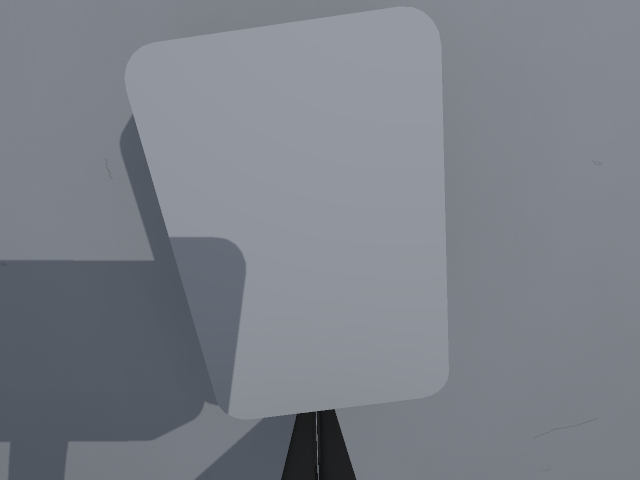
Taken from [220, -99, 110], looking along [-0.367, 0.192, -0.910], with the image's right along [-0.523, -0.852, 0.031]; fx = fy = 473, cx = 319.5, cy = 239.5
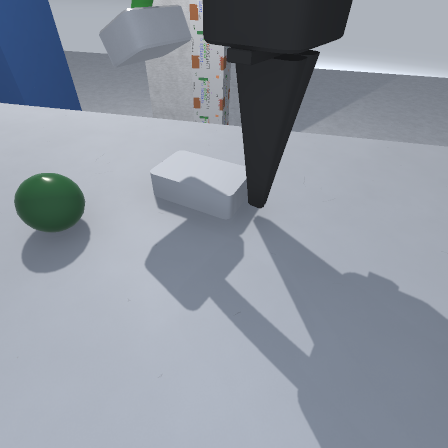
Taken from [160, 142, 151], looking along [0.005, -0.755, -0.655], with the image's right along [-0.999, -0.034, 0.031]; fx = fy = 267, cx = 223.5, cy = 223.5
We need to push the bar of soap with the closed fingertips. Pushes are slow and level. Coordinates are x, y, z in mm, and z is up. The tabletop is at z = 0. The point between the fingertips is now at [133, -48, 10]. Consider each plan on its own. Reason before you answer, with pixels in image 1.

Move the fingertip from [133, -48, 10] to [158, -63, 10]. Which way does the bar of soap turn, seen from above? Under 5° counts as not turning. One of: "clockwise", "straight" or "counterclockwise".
Center of mass: [310, 227]
Path: [316, 419] to [313, 333]
The line of the push goes through the center of mass.
That leaves almost no lever to turn it.
Answer: straight

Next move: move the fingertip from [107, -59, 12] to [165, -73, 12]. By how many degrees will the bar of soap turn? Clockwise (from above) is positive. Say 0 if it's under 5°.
Center of mass: [310, 227]
Path: [396, 463] to [336, 300]
The line of the push goes through the center of mass.
That leaves almost no lever to turn it.
Answer: 0
